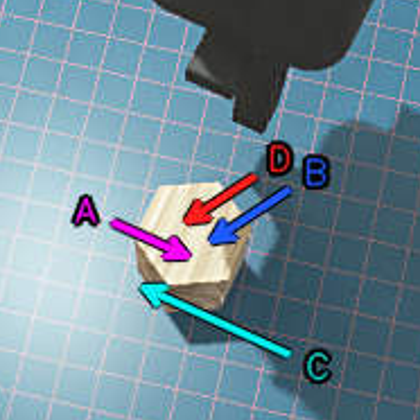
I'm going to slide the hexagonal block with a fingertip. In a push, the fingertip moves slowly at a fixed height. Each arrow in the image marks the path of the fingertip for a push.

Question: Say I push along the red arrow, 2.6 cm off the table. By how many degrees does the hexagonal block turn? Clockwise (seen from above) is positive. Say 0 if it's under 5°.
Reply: -33
